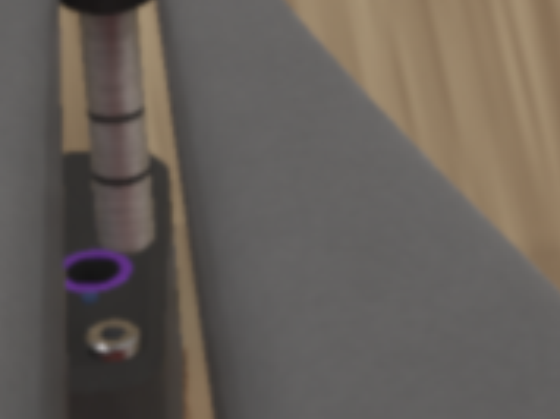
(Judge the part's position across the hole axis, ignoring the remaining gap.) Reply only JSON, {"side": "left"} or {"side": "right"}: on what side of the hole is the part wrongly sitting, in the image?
{"side": "right"}
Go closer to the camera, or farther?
Farther.
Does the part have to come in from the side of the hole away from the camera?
No
